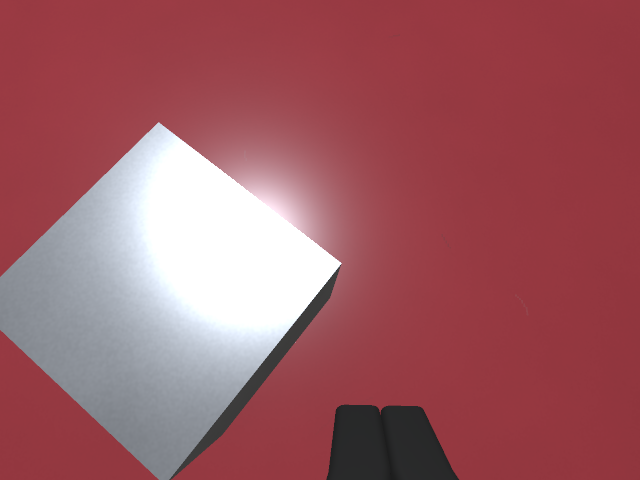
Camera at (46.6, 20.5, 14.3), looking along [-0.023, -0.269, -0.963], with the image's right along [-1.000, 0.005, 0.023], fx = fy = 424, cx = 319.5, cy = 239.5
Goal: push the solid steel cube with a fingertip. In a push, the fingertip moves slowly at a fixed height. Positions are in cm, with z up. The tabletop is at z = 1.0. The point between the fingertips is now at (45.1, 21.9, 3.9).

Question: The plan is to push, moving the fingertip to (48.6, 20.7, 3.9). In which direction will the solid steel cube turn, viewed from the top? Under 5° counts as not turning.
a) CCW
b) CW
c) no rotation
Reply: b

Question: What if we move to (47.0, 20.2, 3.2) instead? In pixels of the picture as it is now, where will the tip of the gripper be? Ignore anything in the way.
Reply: (297, 348)

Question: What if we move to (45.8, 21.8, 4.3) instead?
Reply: (347, 422)

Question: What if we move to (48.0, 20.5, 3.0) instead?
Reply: (254, 358)

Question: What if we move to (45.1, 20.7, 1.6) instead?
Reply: (364, 363)

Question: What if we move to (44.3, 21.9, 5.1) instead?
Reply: (425, 429)
